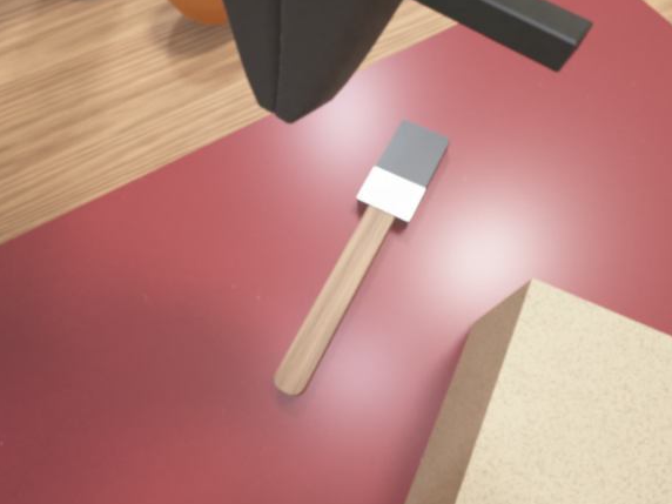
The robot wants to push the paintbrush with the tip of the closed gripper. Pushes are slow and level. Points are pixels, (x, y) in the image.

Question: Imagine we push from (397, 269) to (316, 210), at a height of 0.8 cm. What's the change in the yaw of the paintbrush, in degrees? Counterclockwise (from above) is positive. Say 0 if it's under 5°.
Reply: -36
